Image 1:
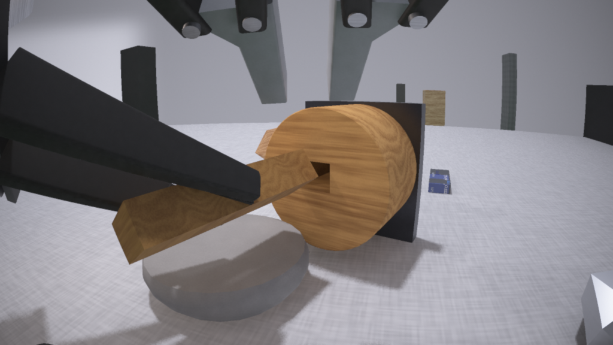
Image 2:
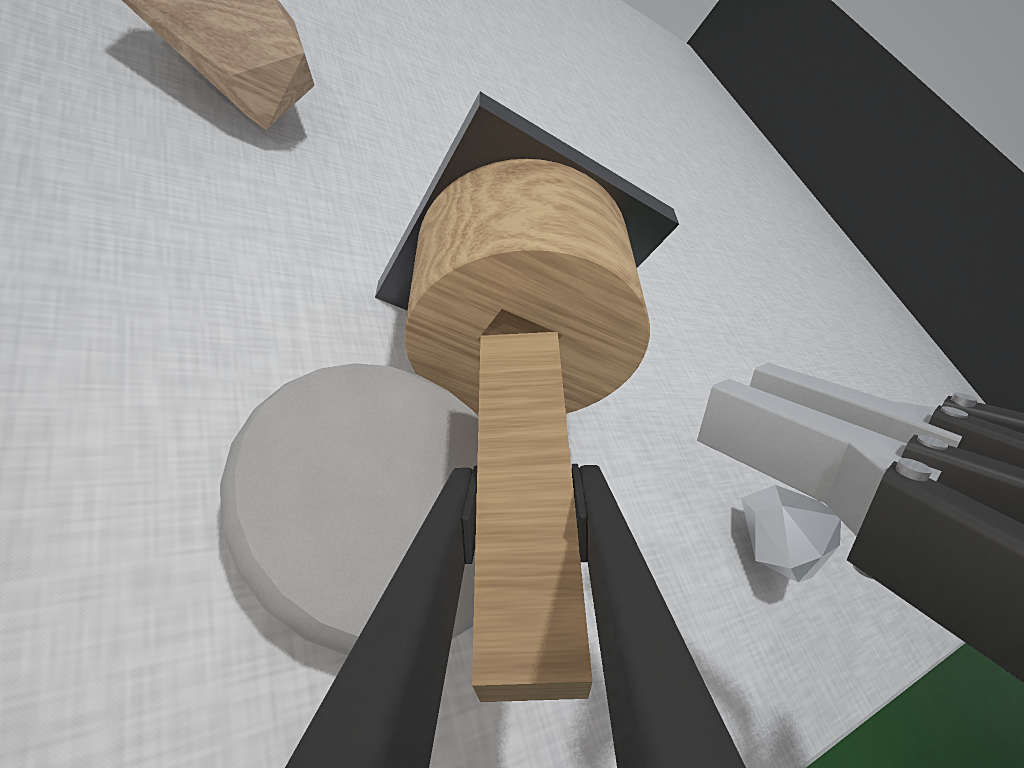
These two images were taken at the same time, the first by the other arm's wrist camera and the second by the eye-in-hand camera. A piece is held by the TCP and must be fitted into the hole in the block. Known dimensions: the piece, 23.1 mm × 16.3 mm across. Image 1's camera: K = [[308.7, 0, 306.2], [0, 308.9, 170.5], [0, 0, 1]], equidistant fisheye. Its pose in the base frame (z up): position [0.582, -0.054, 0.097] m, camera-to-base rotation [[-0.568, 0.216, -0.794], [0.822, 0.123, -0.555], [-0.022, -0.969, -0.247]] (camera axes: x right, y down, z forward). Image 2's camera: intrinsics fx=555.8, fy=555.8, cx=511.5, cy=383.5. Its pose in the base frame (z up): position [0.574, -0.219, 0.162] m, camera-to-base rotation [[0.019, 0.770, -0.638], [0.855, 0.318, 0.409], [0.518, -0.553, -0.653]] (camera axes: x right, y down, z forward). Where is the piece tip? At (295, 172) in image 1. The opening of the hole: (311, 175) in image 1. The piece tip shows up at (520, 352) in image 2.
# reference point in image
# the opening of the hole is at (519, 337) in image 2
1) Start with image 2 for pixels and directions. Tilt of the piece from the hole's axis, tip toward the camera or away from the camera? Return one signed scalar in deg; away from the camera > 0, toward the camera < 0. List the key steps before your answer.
If it were straight, the piece would be seen about 47° from end-on
It's seen about 47° from end-on
Its tail end leans 47 - 47 = 0°
Final answer: 0

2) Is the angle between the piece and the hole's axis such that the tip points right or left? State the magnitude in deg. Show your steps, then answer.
Tip at (520, 352)
50 mm back along its center line: (525, 496)
If it were straight, that would be at (525, 496)
The difference has a component of 0.0 px left
At about 3.94 px/mm, that's 0.0 / 3.94 = 0.0 mm
Its tail end leans asin(0.0 / 50) = 0° that way
Final answer: 0 degrees

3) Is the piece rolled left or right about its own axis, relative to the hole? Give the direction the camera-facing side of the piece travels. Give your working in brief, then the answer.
Across its tip, its midline runs from (483, 354) to (557, 350)
Matched to the hole, that would run from (487, 339) to (550, 364)
So it's rolled about 34° left
Final answer: left

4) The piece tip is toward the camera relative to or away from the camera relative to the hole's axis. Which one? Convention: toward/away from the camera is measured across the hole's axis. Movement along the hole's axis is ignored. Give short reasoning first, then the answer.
Image 2: tip at (520, 352), hole at (519, 337)
Image 1: tip at (295, 172), hole at (311, 175)
Let g be the gap along the axis, d the offset away from image 2's camera, and s the offset to the right in image 2
s ≈ 0.0 mm
In image 2 it looks 4.4 mm out along the axis: 0.72 g + 0.7 d = 4.4
In image 1 it looks -4.8 mm across the axis (down is positive): 0.99 d - 0.13 s = -4.8
Solving: g = 10.8 mm, d = -4.8 mm
Final answer: toward

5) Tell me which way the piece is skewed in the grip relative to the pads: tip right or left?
left

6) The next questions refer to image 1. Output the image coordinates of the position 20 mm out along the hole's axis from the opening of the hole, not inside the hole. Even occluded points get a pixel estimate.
(289, 184)

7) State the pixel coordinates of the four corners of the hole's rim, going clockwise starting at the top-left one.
(294, 159), (329, 163), (329, 193), (295, 186)

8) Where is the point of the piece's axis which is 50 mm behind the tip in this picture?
(223, 199)

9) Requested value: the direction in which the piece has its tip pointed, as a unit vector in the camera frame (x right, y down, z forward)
[0.57, -0.22, 0.79]

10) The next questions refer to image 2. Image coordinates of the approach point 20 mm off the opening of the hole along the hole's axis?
(521, 384)

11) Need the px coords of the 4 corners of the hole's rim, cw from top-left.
(501, 308), (563, 335), (535, 364), (476, 340)

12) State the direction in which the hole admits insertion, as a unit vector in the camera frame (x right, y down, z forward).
[-0.02, -0.77, 0.64]

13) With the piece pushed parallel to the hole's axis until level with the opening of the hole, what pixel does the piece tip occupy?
(519, 327)

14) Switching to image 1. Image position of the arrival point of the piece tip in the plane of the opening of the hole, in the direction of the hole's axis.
(307, 168)

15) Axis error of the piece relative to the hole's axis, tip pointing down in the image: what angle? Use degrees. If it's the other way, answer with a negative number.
0
